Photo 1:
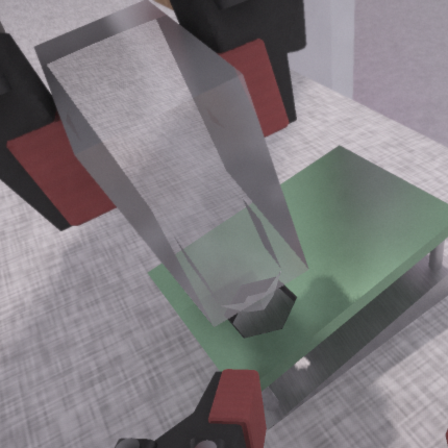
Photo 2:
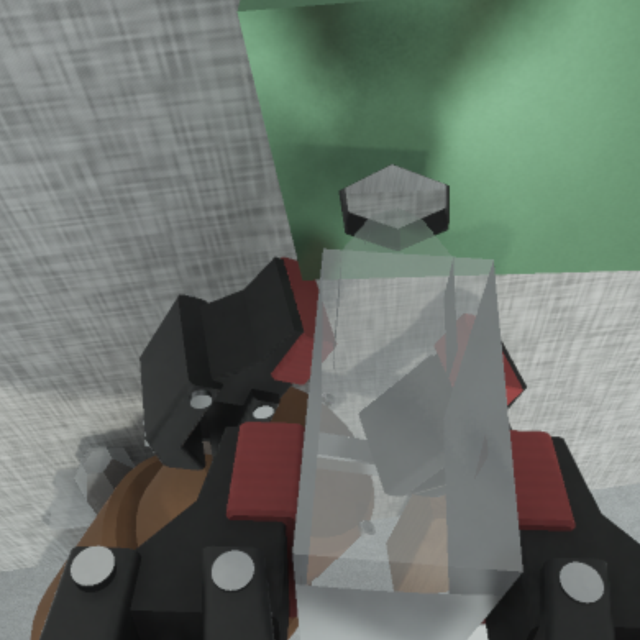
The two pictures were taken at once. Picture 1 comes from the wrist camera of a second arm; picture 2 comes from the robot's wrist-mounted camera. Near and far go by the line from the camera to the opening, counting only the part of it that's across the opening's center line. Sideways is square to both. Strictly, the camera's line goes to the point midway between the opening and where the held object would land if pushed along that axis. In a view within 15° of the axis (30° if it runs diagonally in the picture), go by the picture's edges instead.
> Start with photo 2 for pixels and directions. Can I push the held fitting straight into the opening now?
Not yet. Twist the held fitting 8° counterclockwise, as seen from its back end. Then guide it straight in.

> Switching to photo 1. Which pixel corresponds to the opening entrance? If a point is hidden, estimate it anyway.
(260, 306)

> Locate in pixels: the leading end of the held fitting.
(256, 298)

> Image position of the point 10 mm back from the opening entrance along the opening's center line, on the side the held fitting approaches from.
(250, 286)

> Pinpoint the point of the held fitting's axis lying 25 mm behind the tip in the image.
(224, 241)

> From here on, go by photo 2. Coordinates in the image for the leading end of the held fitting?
(395, 227)

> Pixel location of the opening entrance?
(395, 210)

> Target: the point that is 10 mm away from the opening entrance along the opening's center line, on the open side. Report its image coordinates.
(395, 250)

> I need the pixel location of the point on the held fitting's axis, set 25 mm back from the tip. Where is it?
(393, 338)

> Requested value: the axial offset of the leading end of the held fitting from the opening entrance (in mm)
4.3

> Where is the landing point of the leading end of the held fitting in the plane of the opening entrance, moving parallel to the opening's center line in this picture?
(395, 210)

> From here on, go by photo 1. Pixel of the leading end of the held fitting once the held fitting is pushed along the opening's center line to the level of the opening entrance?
(260, 306)
